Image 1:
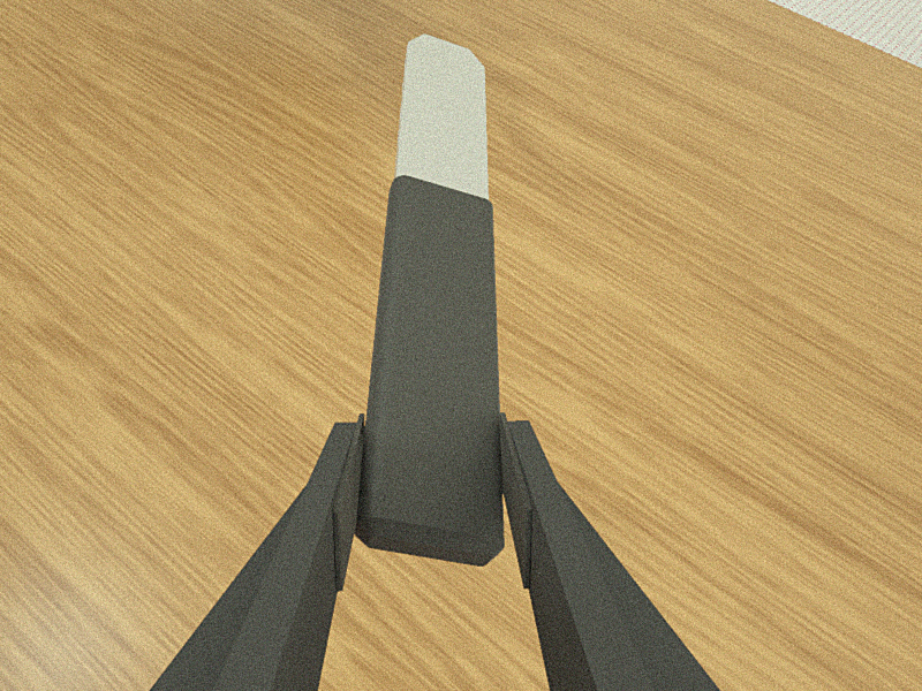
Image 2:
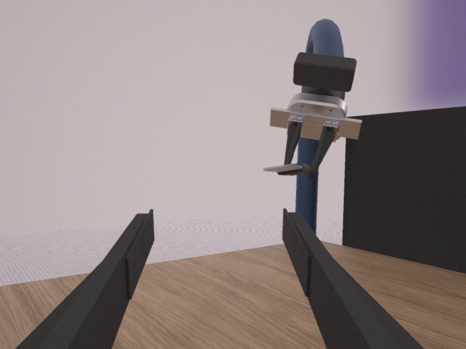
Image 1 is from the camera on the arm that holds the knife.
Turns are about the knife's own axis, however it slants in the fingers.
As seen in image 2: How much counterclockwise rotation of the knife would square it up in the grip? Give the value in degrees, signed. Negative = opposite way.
-19
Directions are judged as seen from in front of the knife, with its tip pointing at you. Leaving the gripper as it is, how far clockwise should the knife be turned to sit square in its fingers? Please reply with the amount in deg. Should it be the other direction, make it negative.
19
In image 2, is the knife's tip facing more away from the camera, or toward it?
Toward
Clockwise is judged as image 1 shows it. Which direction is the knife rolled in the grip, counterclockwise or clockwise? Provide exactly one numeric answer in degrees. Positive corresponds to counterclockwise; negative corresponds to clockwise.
-19
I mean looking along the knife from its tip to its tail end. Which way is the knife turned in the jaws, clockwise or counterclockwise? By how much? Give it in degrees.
Counterclockwise, 19 degrees
